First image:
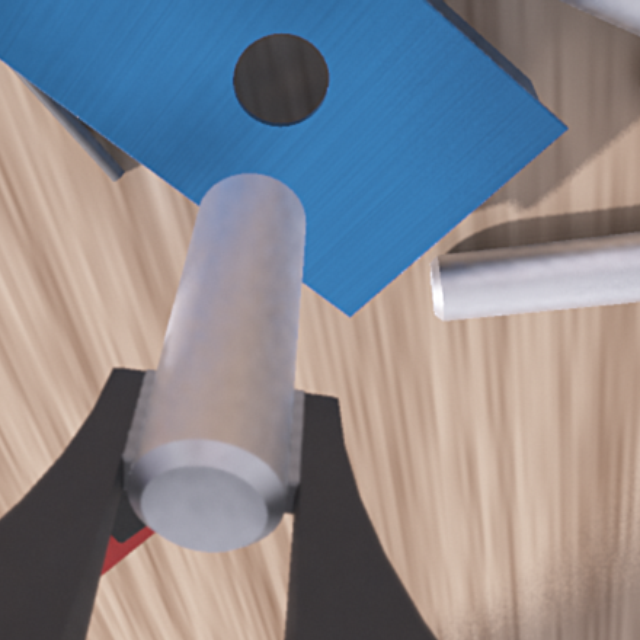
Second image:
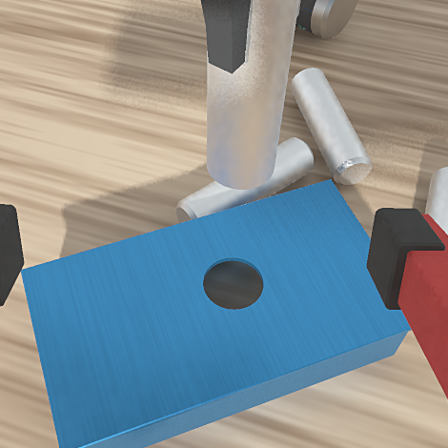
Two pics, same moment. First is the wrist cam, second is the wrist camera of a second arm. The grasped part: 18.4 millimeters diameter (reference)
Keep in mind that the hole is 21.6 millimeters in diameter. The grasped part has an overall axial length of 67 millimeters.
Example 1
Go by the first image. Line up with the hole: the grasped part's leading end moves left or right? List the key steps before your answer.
Tip at (252, 217), hole at (280, 81)
Gap along the axis ≈ 61.4 mm
Pushed straight in, it lands at (274, 81)
Its miss has a component of 6.3 px left
Scale that way ≈ 4.47 px/mm
Offset = 6.3 / 4.47 = 1.4 mm
=> Right

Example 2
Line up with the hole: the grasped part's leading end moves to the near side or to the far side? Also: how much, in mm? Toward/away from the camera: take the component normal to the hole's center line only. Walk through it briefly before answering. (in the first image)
The first image: tip at (252, 217), hole at (280, 81)
The second image: tip at (240, 168), hole at (233, 282)
Let g be the gap along the axis, d the offset away from the first image's camera, and s the offset to the right in the first image
s ≈ -1.4 mm
In the first image it looks 22.5 mm out along the axis: 0.36 g + 0.93 d + 0.01 s = 22.5
In the second image it looks 30.9 mm out along the axis: 0.52 g - 0.46 d + 0.72 s = 30.9
Solving: g = 61.7 mm, d = 0.3 mm
=> 0.3 mm to the near side
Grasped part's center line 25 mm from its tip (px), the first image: (238, 300)
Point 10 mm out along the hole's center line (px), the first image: (278, 99)
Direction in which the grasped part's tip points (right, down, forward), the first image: [0.14, -0.61, 0.78]
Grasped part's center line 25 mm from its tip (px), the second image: (245, 97)
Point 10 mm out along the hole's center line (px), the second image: (234, 267)
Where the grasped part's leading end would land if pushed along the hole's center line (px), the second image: (231, 285)
